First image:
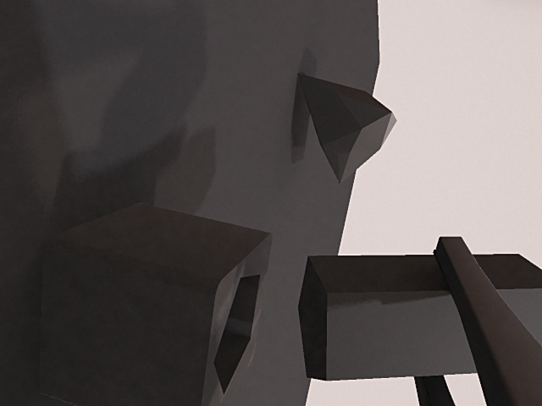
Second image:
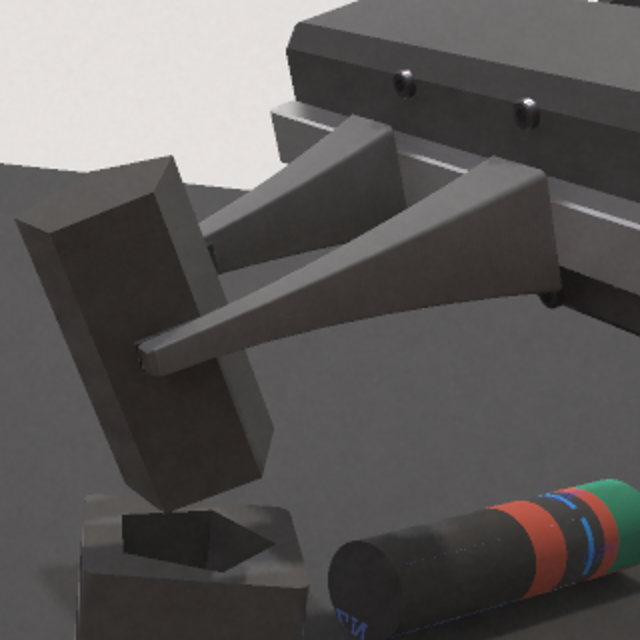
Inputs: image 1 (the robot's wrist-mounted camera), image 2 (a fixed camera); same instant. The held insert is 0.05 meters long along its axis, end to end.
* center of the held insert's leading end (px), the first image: (312, 321)
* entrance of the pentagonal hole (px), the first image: (239, 328)
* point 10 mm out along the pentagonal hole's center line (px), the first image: (282, 341)
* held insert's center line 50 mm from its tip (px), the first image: (529, 314)
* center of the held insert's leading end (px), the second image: (203, 467)
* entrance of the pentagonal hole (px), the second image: (191, 538)
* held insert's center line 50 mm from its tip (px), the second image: (95, 194)
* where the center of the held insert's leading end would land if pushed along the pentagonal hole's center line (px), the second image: (194, 552)
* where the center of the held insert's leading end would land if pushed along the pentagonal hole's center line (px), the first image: (242, 303)
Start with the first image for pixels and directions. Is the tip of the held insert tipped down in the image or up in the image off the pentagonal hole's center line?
down
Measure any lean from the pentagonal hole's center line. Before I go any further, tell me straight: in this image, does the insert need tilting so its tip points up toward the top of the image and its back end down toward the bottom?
Yes
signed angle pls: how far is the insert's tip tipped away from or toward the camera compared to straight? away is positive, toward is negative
-20°
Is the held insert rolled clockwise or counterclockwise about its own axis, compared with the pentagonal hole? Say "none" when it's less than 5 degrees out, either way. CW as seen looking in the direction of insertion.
counterclockwise
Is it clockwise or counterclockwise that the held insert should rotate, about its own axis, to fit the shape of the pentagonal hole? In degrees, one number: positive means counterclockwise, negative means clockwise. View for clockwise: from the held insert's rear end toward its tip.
-23
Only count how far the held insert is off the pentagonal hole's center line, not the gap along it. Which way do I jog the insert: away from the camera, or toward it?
away
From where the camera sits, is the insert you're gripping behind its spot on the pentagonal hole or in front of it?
In front
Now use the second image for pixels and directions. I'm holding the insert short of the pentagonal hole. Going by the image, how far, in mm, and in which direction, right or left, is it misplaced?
1 mm, right
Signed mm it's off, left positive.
-1 mm
